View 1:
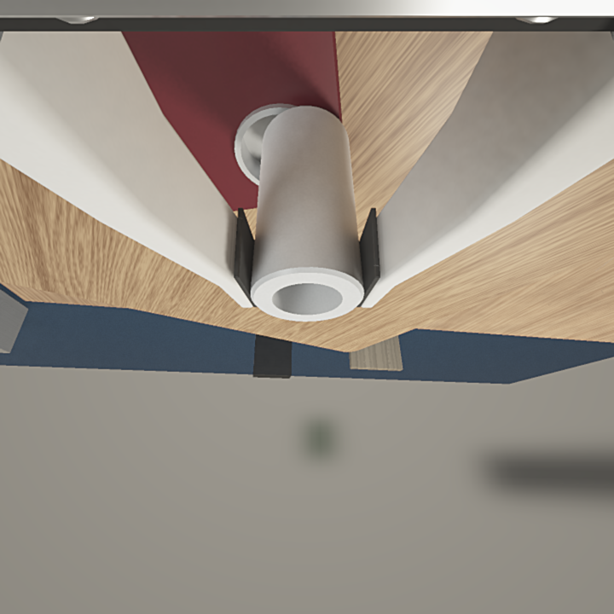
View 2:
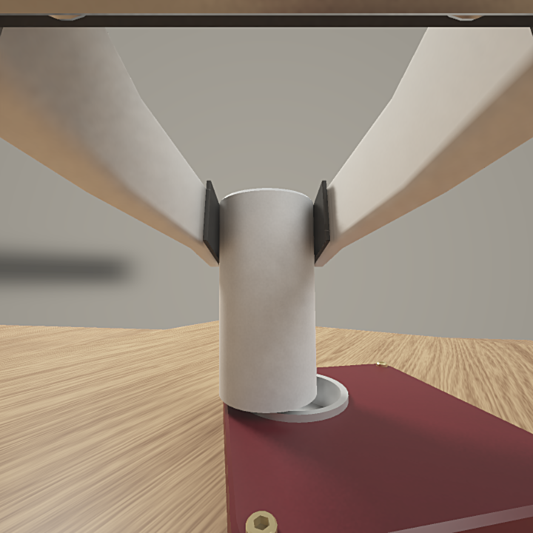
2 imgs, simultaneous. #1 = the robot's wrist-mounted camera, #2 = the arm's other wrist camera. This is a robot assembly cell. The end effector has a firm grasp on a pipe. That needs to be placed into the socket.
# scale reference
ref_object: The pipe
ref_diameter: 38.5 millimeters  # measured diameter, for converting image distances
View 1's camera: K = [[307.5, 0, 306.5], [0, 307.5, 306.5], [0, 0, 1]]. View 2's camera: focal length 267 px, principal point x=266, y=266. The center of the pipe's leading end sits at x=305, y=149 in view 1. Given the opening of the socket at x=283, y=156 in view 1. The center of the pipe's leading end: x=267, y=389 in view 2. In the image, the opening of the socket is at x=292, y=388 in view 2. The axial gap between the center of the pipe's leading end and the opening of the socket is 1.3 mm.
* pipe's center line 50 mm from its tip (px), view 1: x=306, y=240
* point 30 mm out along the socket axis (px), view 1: x=281, y=205
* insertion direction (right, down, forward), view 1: [-0.01, -0.90, 0.43]
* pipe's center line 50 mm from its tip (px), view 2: x=266, y=264
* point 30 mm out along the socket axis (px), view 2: x=291, y=315
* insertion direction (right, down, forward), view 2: [0.01, 1.00, -0.06]
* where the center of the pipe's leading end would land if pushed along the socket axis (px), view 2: x=267, y=393
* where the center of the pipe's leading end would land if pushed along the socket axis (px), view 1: x=305, y=147
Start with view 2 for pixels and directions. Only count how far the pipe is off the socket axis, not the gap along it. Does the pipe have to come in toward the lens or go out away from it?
out
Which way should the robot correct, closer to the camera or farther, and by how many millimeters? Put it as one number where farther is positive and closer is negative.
+4.6 mm
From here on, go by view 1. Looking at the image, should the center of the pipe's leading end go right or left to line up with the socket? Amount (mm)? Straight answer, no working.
left, 10.1 mm
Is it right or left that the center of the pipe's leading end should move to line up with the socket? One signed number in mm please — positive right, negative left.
-10.1
